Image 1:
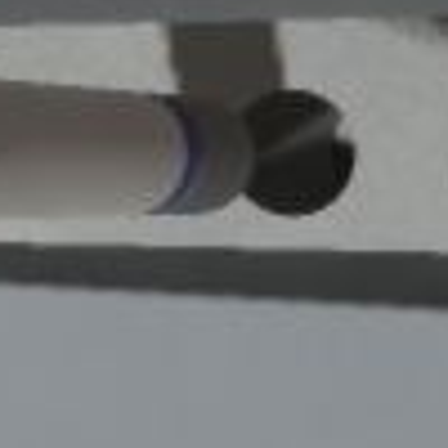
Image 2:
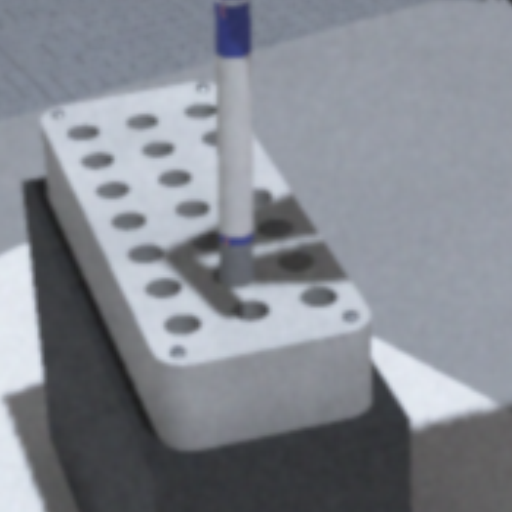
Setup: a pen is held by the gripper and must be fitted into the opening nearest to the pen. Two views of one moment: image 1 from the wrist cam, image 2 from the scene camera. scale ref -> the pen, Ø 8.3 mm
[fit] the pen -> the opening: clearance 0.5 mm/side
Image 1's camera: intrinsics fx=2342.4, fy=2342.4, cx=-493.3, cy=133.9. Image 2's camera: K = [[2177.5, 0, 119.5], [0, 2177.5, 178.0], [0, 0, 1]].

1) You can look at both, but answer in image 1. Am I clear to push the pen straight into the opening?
Not yet. Tilt the pen's rear end 2 degrees away from the viewer, pivoting on its leading end. Move the pen 3.2 mm toward the viewer. Then guide it straight in.
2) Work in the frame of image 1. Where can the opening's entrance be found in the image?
[291, 153]
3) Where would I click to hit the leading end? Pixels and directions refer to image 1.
[201, 155]
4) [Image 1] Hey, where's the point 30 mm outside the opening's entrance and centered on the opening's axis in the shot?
[125, 155]
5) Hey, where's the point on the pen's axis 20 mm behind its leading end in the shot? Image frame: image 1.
[94, 152]
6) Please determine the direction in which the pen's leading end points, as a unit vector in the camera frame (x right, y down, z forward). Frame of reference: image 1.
[0.58, 0.02, 0.81]
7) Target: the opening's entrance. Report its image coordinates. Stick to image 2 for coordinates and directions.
[250, 310]
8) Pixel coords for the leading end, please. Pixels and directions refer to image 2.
[236, 281]
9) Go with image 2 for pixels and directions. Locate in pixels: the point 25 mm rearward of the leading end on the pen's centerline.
[235, 191]
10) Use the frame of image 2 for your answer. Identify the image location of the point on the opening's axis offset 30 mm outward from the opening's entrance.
[245, 204]
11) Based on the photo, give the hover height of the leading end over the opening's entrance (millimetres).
9.2 mm
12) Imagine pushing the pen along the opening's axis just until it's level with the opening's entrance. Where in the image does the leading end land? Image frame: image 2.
[238, 313]
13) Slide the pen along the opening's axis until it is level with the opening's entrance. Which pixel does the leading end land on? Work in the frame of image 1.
[247, 154]
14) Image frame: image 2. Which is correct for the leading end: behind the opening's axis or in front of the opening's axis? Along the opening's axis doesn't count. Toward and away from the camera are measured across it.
In front
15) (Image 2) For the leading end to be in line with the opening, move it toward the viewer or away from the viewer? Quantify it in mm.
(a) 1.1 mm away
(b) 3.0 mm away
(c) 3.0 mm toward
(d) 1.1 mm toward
a
